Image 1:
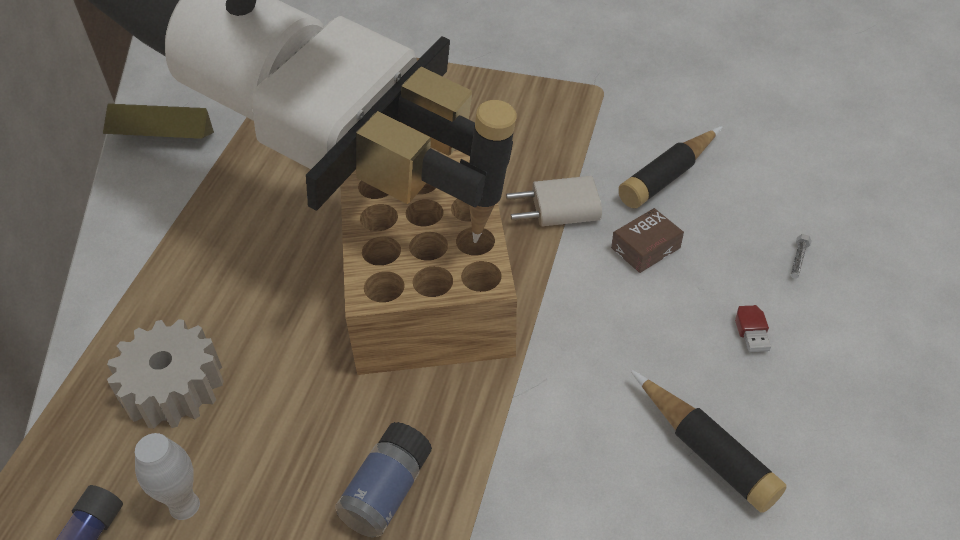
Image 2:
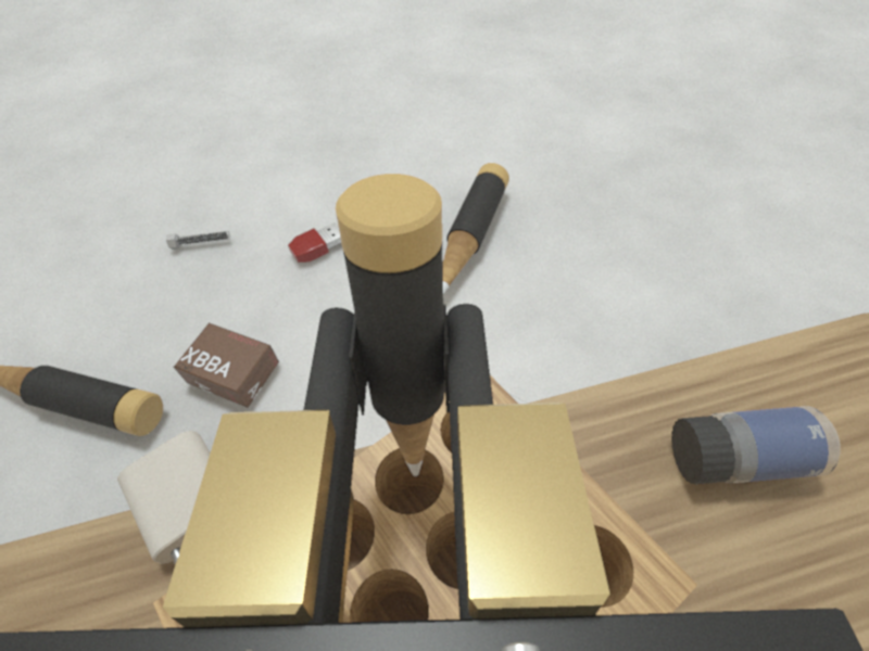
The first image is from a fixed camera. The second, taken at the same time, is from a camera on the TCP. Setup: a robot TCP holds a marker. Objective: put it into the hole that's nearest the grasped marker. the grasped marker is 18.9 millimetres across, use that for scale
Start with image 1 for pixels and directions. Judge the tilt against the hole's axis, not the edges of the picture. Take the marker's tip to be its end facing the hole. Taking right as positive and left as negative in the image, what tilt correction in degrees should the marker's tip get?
7°
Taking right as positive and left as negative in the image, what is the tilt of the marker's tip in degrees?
-7°
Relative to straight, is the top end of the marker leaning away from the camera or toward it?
It leans 5 degrees toward the camera.
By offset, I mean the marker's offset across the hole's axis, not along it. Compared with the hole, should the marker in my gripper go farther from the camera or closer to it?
It should go farther from the camera.
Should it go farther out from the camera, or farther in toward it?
Farther out from the camera, 2.4 mm.
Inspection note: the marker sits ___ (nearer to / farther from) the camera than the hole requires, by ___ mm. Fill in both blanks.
Nearer to, 2.4 mm
